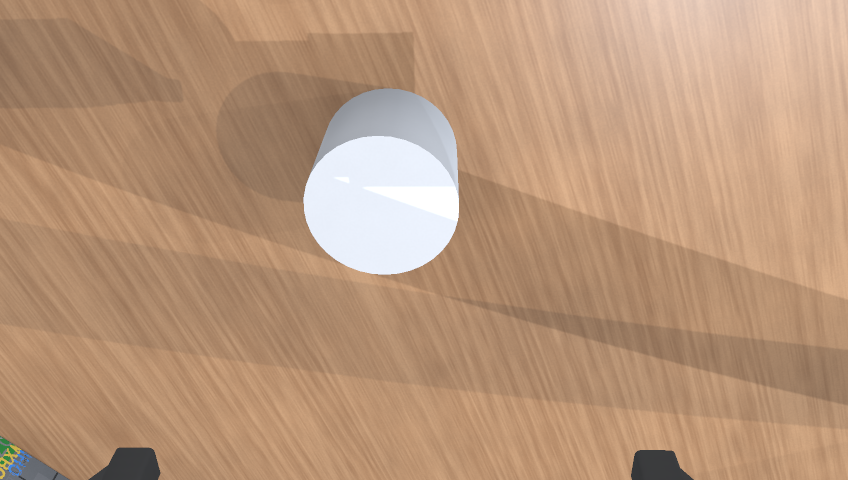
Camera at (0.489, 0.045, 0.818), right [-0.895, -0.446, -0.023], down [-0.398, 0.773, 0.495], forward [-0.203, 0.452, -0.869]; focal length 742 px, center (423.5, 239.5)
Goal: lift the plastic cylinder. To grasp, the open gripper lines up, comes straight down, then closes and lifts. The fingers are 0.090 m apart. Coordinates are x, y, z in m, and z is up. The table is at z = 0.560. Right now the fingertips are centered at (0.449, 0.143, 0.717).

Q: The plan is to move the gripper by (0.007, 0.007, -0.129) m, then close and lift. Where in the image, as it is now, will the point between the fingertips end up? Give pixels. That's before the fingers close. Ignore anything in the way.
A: (388, 183)

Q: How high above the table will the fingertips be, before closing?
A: 0.027 m

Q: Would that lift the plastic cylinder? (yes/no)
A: yes
